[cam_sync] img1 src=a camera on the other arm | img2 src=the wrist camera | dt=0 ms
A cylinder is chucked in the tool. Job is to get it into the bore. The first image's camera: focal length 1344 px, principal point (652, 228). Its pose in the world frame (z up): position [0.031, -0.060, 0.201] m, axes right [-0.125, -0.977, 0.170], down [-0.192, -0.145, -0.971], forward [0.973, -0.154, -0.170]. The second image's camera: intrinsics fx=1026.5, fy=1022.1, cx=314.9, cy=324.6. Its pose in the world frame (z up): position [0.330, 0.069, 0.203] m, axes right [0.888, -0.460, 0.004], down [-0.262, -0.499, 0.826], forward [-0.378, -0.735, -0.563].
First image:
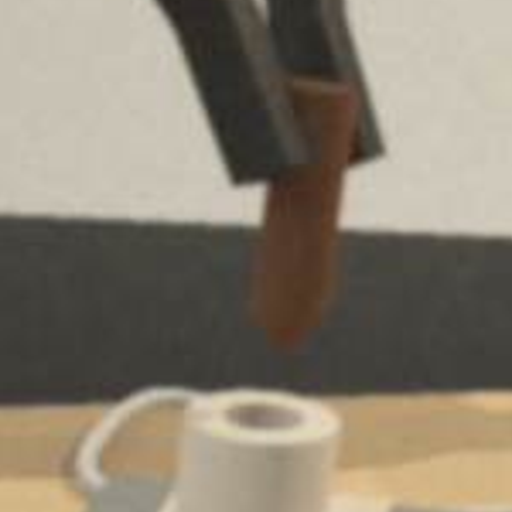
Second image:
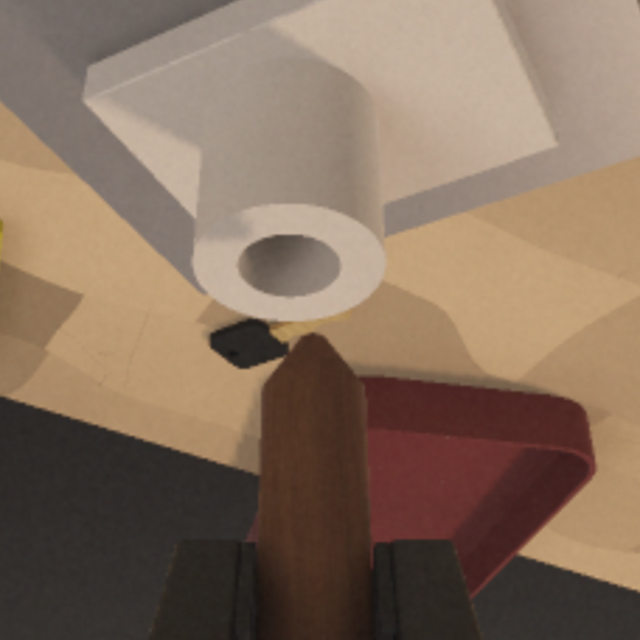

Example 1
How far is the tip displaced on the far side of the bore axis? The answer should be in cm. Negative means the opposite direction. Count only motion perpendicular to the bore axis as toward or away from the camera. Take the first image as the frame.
0.27

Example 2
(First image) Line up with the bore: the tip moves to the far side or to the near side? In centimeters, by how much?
0.27 cm to the near side

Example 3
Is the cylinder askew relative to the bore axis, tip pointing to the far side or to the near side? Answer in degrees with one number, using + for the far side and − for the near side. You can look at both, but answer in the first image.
0

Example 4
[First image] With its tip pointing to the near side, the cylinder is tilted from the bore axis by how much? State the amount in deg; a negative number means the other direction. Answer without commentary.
0
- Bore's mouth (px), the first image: (263, 416)
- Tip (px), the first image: (284, 347)
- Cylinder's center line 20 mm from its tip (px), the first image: (297, 242)
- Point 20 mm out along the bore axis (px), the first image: (277, 311)
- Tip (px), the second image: (313, 340)
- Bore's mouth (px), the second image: (289, 266)
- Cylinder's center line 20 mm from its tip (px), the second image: (314, 473)
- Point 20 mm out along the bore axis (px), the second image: (287, 387)
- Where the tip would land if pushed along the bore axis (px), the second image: (312, 267)
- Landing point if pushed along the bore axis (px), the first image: (275, 412)
